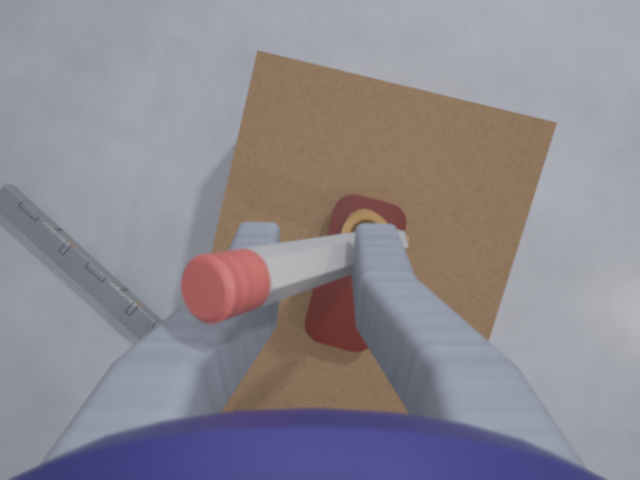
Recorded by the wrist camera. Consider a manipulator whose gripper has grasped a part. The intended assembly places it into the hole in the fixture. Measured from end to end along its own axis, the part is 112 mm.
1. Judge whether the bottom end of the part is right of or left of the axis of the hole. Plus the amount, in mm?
16 mm right
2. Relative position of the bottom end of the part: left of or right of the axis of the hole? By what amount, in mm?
16 mm right
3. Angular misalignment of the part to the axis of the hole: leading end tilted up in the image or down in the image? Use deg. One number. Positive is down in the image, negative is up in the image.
1
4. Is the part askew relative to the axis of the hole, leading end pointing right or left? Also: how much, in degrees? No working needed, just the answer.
23 deg right
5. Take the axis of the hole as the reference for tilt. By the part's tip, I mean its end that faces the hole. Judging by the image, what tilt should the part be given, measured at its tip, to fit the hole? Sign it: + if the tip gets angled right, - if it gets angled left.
-23°
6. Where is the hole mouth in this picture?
(366, 236)
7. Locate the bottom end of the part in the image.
(409, 238)
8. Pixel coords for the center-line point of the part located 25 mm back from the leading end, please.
(388, 243)
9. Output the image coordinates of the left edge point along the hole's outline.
(349, 236)
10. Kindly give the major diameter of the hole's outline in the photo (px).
33
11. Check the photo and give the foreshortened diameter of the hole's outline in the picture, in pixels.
33
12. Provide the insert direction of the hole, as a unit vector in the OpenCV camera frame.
[0.08, -0.10, 0.99]
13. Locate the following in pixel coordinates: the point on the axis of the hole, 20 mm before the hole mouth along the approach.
(367, 241)
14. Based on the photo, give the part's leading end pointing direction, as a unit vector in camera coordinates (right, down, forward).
[0.46, -0.07, 0.88]
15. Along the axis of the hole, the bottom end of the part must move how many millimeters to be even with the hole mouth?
Hard to tell when looking along the axis: roughly 0 to 12 mm. A side view would settle it.
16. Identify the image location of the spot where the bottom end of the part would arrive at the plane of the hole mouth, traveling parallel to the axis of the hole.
(408, 237)
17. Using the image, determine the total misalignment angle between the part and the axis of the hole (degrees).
23
